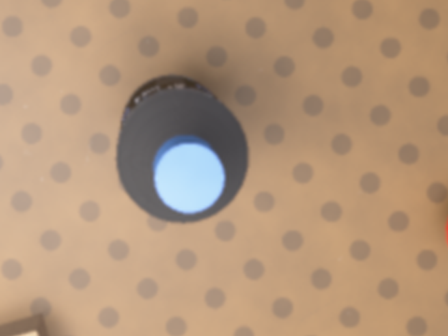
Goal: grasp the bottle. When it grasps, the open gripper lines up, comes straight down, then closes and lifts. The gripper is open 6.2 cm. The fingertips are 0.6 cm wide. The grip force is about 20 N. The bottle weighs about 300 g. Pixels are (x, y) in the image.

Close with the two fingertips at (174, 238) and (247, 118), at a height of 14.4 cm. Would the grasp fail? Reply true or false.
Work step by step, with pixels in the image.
Way in: clear.
The fingers overlap it by 2.4 cm from their tips.
They meet a corner or a slope.
That's too steep for friction to hold.
Answer: true
